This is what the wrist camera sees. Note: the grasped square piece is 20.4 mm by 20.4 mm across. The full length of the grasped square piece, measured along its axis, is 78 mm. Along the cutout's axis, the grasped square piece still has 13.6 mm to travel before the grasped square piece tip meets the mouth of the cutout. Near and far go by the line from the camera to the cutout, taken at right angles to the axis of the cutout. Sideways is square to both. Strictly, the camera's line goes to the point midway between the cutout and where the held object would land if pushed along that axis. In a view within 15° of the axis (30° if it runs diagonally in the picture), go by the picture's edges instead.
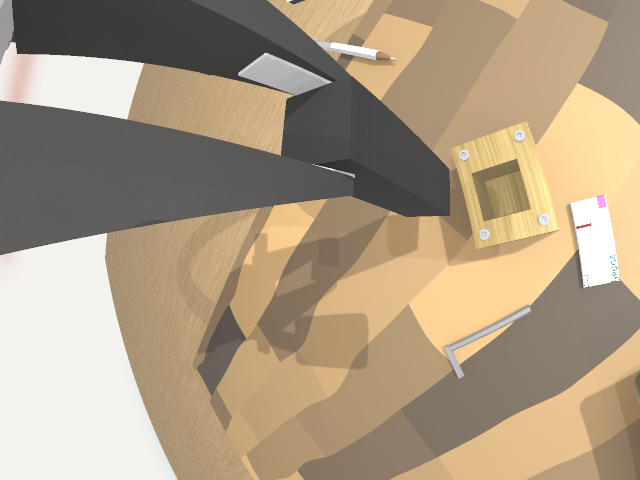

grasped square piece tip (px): (427, 193)
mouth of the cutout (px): (500, 190)
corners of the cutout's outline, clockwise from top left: (471, 173), (516, 158), (530, 209), (483, 221)
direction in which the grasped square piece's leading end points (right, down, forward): [0.62, 0.08, 0.78]
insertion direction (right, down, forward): [0.69, -0.02, 0.72]
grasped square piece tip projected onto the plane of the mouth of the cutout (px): (439, 196)

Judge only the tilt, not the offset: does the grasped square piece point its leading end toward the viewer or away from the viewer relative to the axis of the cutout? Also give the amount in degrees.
away, 2 degrees

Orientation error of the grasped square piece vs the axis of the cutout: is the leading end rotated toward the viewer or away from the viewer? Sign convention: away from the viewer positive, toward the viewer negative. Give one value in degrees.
2

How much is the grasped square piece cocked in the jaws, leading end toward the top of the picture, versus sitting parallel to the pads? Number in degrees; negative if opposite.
-5

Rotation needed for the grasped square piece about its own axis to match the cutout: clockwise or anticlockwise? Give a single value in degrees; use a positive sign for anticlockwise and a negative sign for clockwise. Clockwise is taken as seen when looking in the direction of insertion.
12

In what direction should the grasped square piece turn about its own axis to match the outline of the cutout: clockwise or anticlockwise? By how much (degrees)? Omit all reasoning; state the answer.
anticlockwise, 12 degrees

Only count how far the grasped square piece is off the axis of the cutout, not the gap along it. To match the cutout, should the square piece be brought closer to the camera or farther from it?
Closer

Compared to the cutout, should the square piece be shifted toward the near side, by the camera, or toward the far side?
Toward the near side, 27.2 mm.

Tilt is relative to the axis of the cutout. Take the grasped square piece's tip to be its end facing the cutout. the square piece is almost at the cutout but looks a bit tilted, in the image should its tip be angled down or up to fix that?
its tip should be angled up.

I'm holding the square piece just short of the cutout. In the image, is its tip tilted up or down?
Down
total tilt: 8 degrees
